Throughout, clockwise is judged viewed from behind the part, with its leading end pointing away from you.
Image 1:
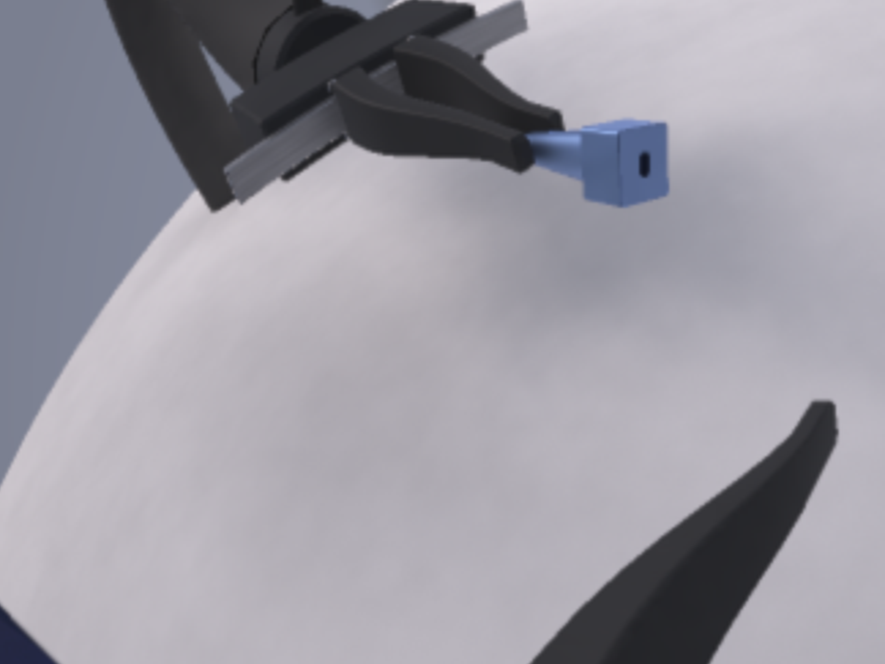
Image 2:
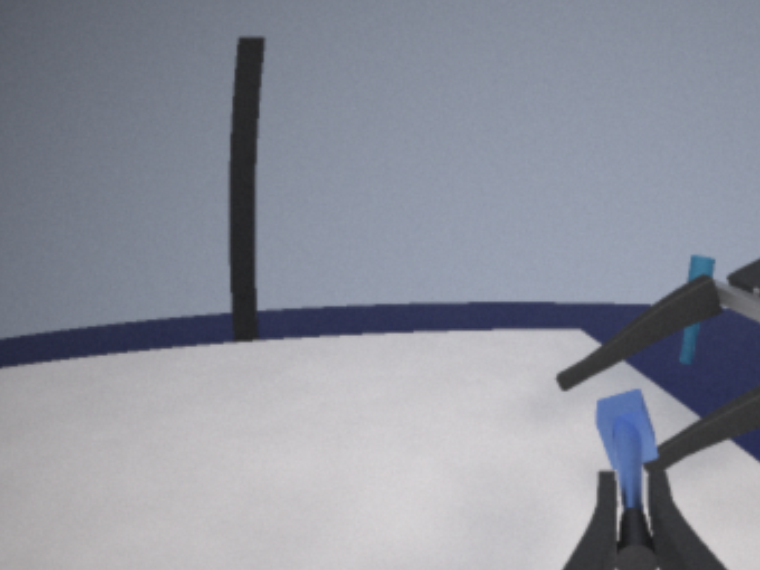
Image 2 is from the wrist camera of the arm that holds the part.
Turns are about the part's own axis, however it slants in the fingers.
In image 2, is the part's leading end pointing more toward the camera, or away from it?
away
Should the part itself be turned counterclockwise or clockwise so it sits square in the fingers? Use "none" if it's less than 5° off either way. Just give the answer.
clockwise
